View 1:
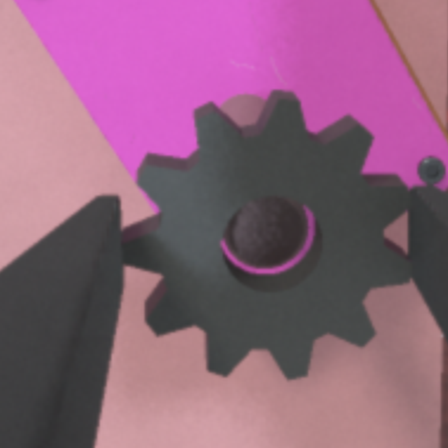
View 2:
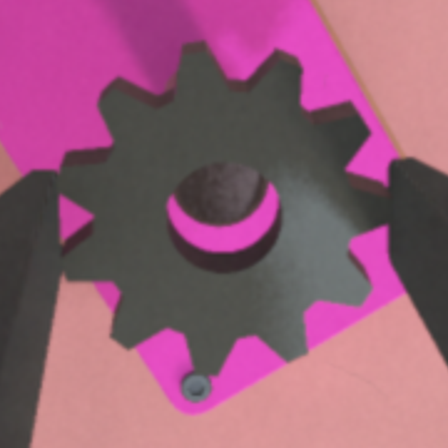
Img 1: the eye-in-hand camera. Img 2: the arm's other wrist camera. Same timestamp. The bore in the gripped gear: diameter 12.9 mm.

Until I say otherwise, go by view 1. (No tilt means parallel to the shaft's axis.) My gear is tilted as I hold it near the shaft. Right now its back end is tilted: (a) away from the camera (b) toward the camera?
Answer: b
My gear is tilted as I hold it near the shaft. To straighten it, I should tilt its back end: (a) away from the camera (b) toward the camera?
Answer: a
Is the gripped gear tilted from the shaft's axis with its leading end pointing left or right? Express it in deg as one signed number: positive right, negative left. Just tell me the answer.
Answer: -2
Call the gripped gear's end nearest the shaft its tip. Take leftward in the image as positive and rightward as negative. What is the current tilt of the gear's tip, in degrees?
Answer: 2°
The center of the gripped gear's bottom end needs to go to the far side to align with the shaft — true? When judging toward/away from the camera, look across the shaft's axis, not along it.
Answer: yes
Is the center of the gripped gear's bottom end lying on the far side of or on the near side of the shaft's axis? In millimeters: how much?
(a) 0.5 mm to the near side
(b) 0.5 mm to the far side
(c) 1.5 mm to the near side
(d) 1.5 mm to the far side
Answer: c
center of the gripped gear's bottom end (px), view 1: (266, 228)
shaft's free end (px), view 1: (265, 230)
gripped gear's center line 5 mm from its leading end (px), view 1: (270, 239)
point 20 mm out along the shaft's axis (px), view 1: (276, 286)
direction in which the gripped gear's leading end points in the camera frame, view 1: [-0.15, -0.22, 0.96]
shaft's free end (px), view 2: (220, 180)
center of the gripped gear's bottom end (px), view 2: (222, 199)
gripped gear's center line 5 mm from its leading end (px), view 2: (224, 212)
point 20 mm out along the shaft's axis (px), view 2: (231, 223)
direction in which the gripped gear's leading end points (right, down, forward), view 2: [-0.08, -0.23, 0.97]
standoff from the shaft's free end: 3.3 mm
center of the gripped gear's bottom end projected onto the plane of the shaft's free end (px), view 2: (221, 192)
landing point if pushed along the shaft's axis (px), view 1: (265, 220)
